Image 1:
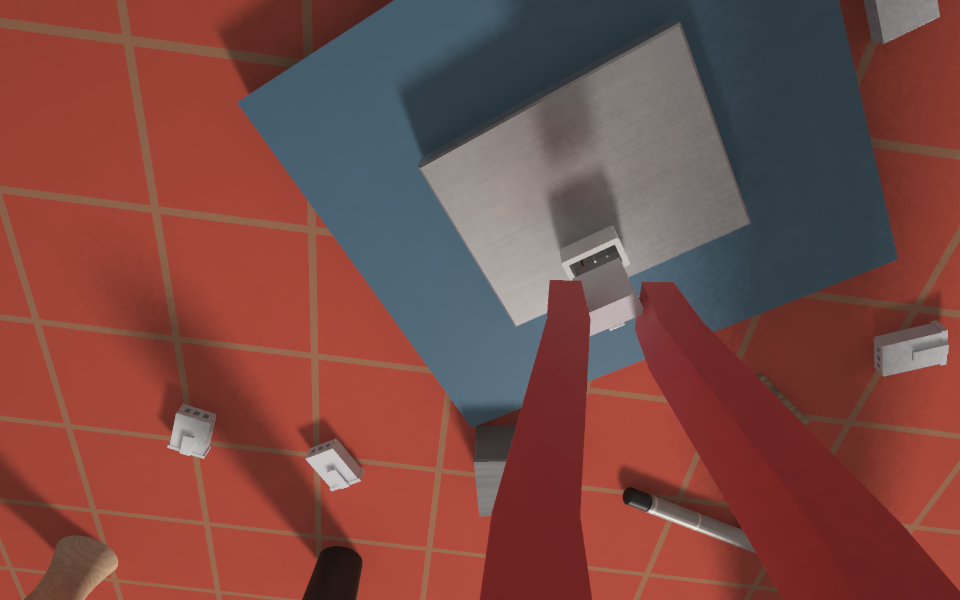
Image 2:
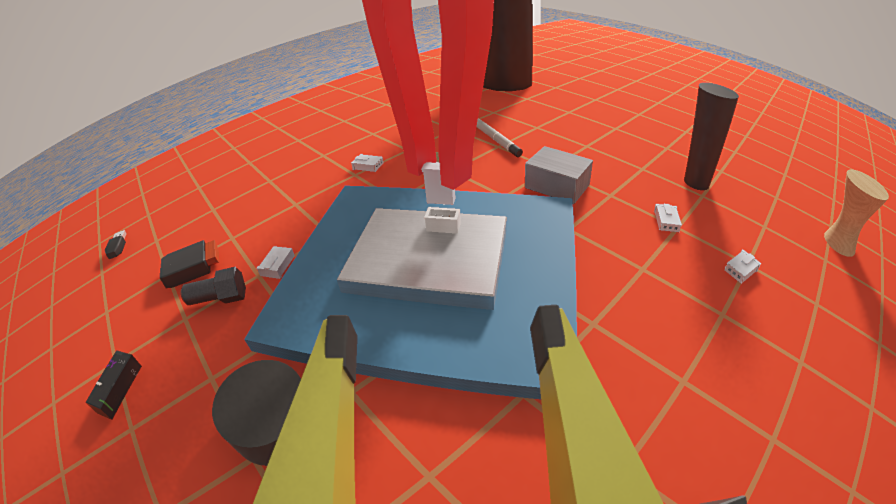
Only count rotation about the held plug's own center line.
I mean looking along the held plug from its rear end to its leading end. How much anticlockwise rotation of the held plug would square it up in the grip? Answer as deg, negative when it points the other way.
-29
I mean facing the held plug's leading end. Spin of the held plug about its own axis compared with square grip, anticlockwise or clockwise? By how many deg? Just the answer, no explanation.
clockwise, 29 deg
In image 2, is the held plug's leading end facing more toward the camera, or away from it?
away
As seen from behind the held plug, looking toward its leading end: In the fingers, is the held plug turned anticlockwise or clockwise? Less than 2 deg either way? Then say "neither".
anticlockwise
